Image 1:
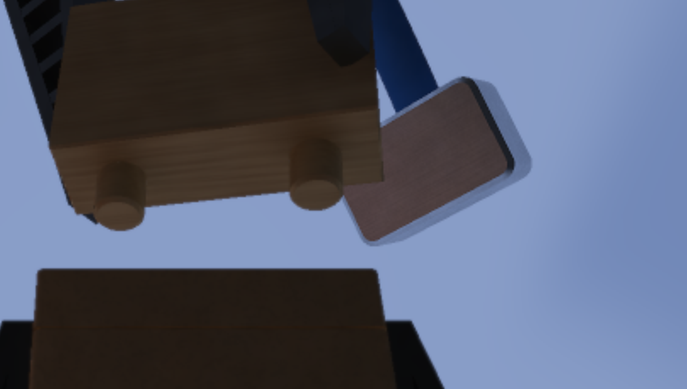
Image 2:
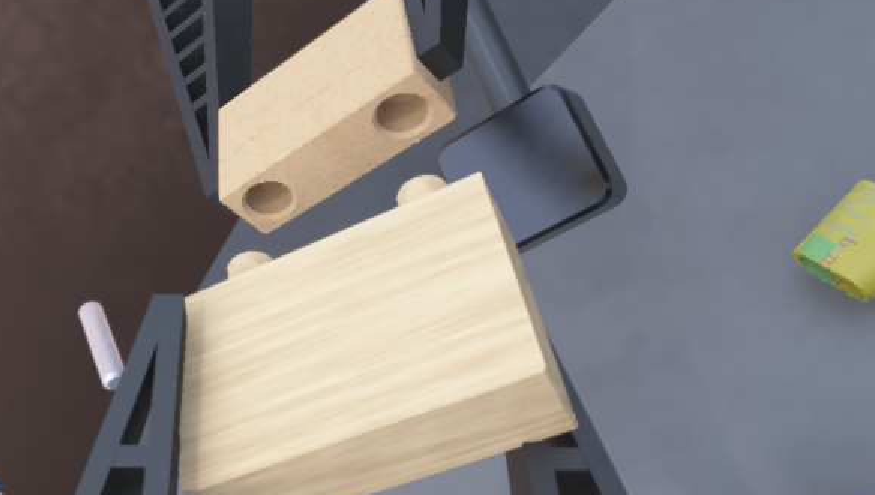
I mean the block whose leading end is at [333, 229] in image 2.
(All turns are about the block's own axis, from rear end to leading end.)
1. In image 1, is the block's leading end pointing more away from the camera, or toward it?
Toward
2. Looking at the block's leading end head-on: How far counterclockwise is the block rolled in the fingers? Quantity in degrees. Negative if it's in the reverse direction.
-27.6
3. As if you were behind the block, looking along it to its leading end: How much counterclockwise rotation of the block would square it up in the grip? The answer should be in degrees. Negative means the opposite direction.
-27.6
